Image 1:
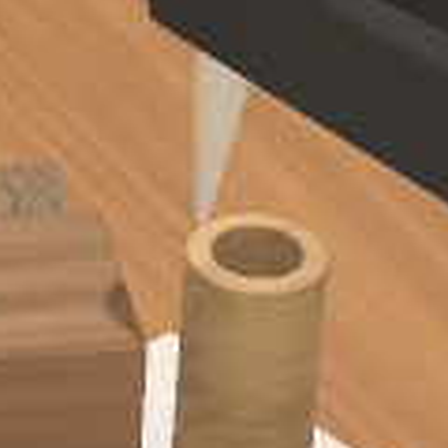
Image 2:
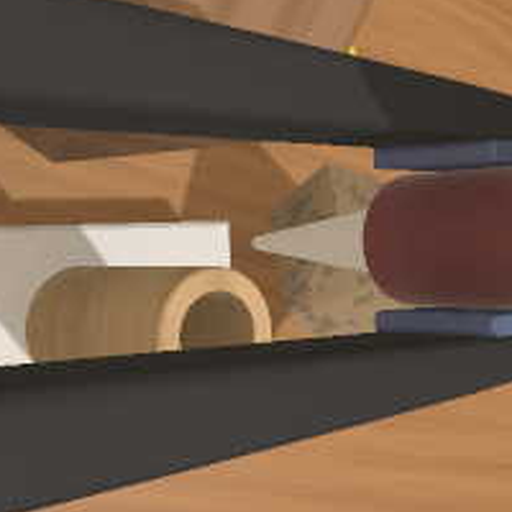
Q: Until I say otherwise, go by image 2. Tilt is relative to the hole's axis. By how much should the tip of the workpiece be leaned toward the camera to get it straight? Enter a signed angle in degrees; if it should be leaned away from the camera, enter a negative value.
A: 6°
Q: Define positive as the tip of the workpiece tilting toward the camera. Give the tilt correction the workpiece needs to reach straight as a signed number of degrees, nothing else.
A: 6
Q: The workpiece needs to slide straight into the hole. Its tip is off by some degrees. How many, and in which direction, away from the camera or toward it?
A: 6 degrees, away from the camera.
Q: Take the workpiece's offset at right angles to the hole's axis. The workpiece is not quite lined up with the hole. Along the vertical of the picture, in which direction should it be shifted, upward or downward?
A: Downward
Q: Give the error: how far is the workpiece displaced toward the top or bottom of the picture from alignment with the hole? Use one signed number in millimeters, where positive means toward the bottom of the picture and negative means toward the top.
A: -13.1 mm
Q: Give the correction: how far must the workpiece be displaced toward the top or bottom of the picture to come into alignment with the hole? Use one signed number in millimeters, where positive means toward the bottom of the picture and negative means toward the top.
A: +13.1 mm
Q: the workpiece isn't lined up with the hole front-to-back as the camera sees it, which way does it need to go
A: back, away from the camera
